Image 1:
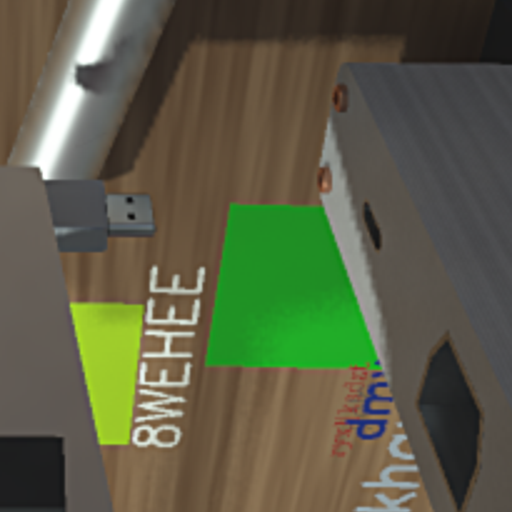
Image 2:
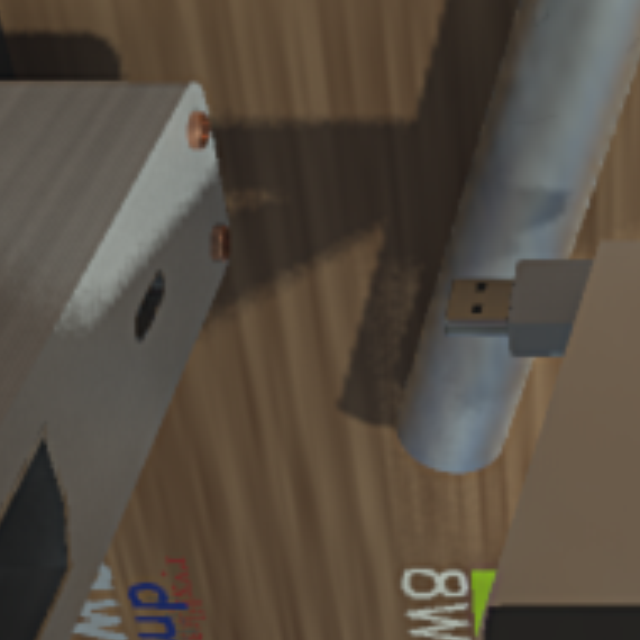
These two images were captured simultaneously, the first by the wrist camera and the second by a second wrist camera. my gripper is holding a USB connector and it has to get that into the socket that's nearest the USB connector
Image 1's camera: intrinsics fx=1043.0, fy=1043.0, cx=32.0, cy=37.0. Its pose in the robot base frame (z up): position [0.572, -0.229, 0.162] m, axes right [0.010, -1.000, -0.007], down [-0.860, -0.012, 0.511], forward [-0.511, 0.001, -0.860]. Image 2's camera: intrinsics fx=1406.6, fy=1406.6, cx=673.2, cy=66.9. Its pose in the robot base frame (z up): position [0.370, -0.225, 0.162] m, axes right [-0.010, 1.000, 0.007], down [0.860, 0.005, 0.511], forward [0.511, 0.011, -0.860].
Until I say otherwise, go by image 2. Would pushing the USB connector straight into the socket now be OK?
No. Shift the USB connector 0.001 m to the near side. Then slide it straight in.

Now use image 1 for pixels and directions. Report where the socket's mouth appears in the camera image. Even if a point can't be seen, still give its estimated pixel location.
(372, 225)

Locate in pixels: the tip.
(152, 215)

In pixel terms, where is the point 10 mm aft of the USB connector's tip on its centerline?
(84, 215)

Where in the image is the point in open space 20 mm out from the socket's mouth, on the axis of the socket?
(235, 224)

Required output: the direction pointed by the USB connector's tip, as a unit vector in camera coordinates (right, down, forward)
[1.00, 0.00, 0.00]

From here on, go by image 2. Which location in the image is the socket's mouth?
(149, 305)

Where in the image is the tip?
(449, 307)

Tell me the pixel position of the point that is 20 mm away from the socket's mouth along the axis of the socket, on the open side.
(335, 306)

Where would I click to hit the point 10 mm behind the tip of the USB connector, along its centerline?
(541, 307)

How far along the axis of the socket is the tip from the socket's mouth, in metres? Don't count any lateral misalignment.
0.032 m

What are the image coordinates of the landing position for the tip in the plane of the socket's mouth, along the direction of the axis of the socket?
(153, 306)

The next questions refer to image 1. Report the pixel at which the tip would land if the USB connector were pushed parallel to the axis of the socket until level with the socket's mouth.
(371, 217)
